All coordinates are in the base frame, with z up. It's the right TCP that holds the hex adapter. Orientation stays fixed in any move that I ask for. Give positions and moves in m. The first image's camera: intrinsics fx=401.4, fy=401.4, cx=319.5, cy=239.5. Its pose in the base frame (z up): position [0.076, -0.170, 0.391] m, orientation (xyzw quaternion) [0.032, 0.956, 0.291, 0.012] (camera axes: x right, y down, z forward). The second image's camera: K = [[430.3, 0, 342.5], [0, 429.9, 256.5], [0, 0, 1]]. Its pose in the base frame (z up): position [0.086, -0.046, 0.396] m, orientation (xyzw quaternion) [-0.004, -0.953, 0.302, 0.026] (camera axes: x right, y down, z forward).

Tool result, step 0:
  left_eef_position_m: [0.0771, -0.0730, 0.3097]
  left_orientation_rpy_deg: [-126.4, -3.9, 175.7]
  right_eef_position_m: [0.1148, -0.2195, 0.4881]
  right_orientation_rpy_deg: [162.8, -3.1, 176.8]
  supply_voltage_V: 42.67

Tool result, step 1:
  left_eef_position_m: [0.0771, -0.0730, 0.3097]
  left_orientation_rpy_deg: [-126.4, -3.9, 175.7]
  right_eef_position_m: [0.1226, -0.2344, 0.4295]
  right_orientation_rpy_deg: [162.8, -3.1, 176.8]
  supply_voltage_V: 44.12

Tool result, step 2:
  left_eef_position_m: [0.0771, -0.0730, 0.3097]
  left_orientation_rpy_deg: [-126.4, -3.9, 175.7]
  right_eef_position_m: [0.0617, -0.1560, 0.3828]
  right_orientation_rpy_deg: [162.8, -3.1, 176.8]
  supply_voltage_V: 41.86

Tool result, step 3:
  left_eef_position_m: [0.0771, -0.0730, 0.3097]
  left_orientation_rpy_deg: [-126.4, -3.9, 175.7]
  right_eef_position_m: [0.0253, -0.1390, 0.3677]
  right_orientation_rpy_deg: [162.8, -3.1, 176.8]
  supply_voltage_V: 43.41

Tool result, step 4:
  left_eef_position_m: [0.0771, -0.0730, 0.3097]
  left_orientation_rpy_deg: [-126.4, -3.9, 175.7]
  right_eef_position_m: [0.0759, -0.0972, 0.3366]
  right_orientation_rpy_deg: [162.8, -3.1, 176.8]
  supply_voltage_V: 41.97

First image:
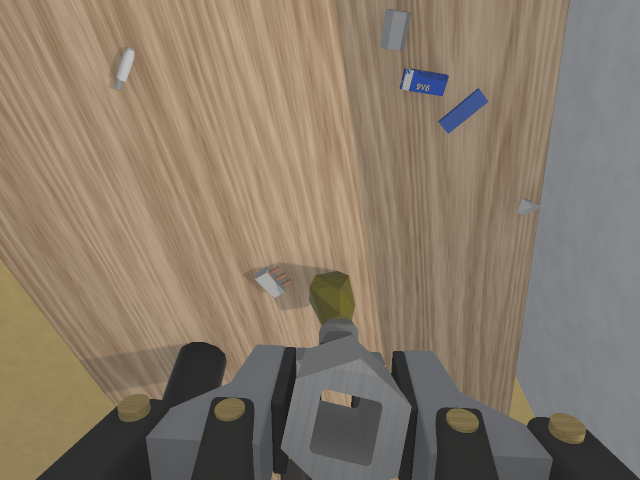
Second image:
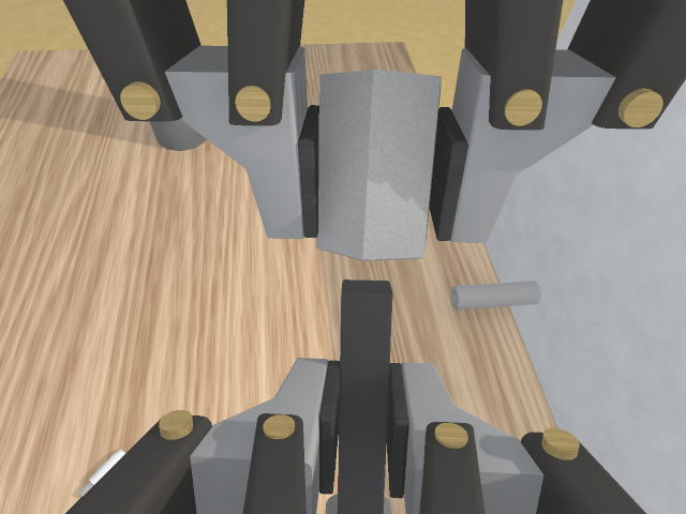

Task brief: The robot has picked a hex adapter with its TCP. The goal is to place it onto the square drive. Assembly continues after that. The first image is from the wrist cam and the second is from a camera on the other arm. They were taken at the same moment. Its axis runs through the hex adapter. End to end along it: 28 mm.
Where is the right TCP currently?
[0.0759, -0.0972, 0.3366]
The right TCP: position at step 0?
[0.1148, -0.2195, 0.4881]
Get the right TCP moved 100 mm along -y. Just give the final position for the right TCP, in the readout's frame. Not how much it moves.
[0.0759, -0.1972, 0.3366]
